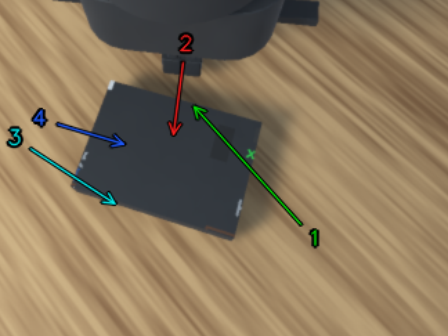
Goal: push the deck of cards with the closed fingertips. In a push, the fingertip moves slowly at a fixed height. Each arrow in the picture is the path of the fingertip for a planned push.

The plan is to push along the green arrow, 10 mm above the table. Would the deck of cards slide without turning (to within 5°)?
No
